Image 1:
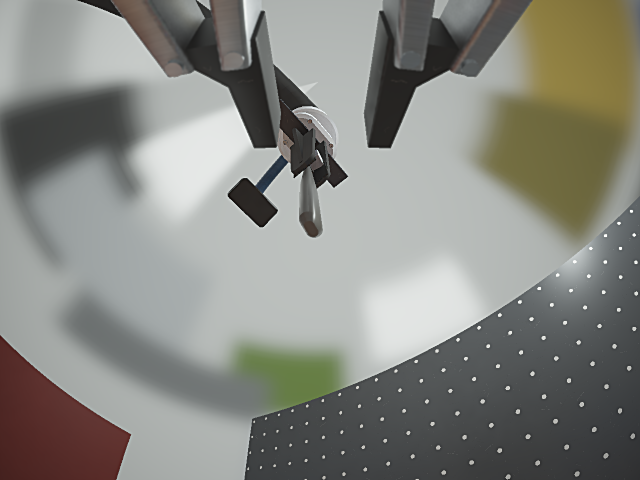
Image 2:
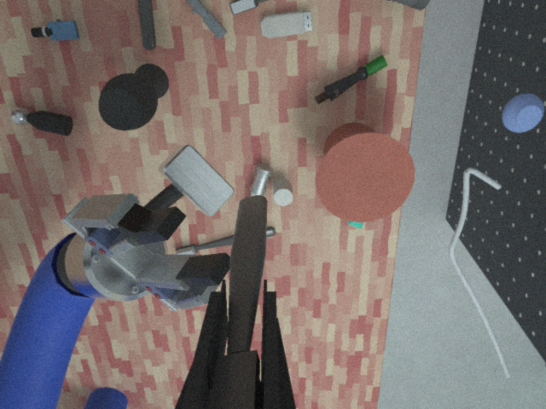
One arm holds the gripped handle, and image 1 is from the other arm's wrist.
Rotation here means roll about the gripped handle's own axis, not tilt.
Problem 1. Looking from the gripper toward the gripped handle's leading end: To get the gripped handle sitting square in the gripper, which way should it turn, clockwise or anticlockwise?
clockwise
